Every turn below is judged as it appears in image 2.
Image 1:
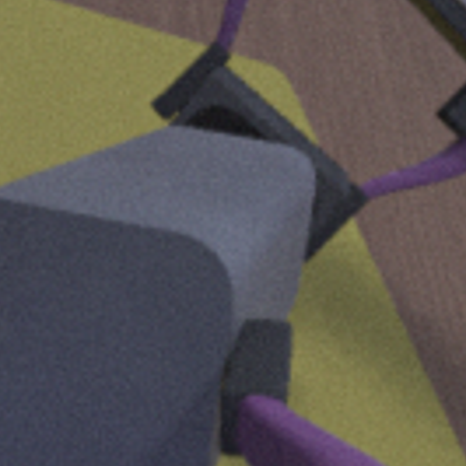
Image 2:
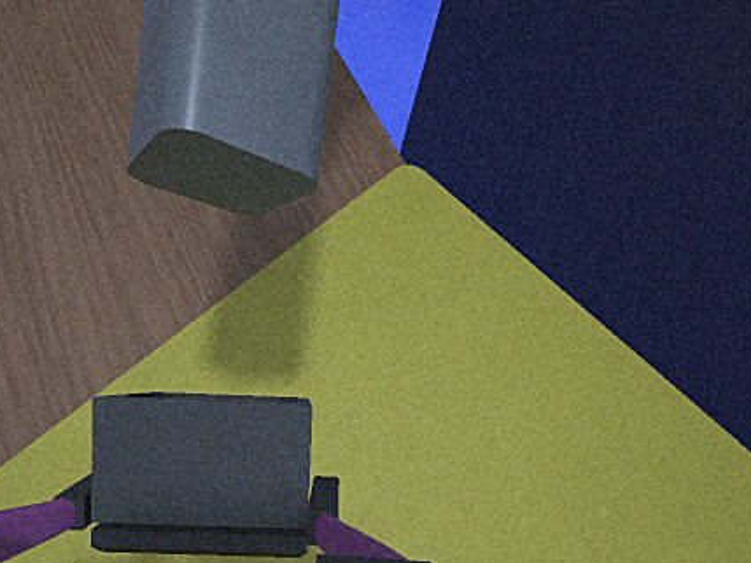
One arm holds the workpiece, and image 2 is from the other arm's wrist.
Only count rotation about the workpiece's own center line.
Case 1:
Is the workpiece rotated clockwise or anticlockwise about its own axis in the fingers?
Anticlockwise
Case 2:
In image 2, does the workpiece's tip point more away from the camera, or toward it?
Toward
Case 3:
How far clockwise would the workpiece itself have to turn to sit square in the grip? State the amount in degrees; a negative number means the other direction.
7
